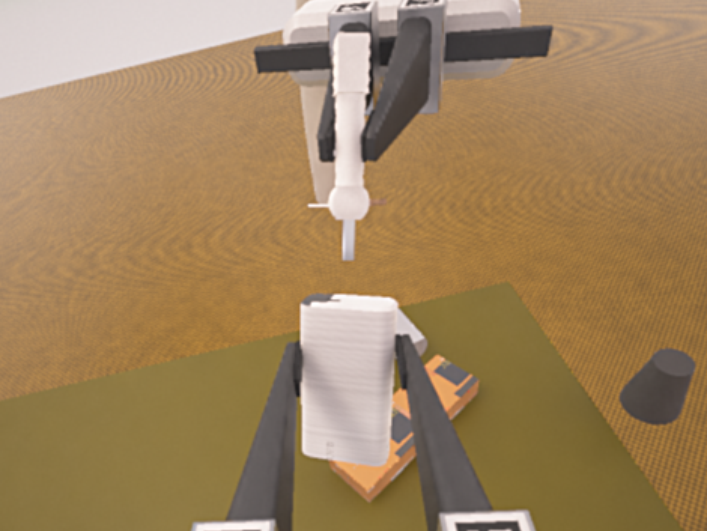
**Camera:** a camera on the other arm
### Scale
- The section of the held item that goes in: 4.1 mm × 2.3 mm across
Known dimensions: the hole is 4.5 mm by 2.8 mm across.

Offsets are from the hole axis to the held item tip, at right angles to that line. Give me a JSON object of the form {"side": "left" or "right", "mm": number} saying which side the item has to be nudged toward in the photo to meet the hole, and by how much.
{"side": "left", "mm": 4}

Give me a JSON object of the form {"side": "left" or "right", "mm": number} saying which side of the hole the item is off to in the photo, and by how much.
{"side": "right", "mm": 4}

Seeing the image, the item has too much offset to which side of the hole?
The right
